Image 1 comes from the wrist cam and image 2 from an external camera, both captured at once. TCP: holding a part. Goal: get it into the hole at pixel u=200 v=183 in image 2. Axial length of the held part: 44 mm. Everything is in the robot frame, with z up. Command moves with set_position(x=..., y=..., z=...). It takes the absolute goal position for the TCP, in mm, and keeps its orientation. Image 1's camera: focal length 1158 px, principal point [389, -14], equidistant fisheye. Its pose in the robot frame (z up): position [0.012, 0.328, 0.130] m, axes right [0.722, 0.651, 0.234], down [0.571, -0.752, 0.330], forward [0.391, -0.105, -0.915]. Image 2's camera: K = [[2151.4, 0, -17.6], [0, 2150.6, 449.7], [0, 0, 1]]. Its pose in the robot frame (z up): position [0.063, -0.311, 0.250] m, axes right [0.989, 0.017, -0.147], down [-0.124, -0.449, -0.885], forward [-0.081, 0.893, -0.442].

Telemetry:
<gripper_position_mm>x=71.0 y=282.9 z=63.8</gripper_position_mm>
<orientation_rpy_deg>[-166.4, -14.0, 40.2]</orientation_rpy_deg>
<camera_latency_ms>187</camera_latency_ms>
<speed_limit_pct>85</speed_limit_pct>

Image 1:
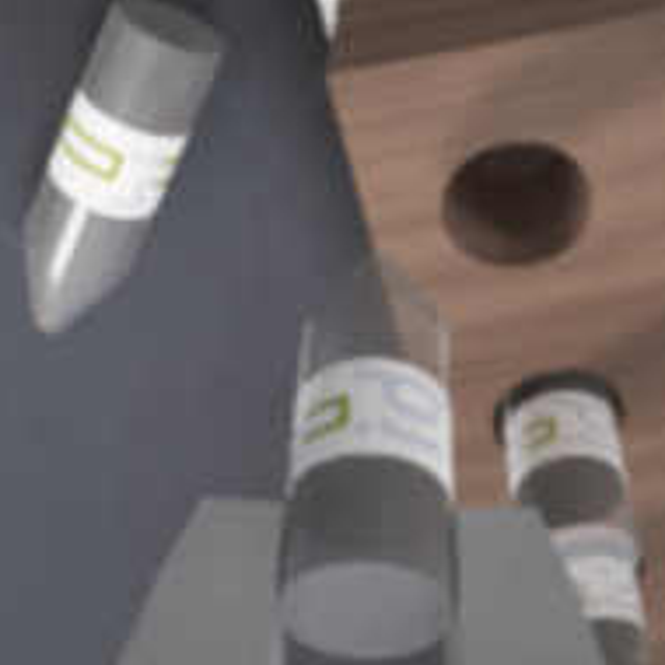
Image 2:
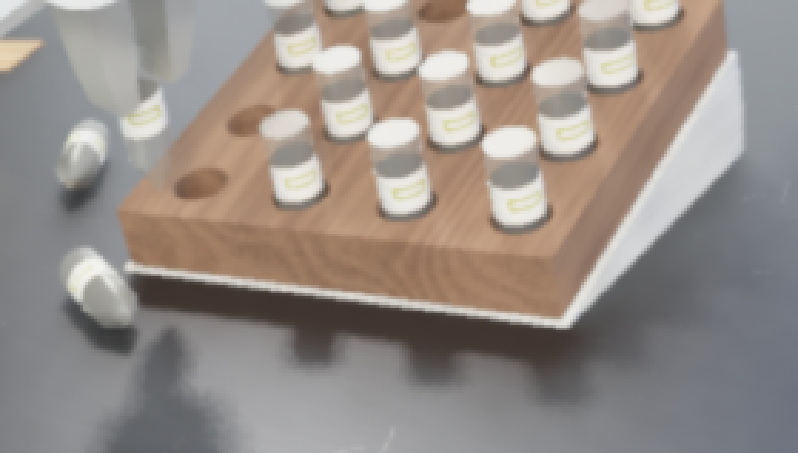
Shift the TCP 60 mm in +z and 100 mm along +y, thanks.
set_position(x=71.0, y=382.9, z=123.8)
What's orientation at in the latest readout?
[-166.4, -14.0, 40.2]
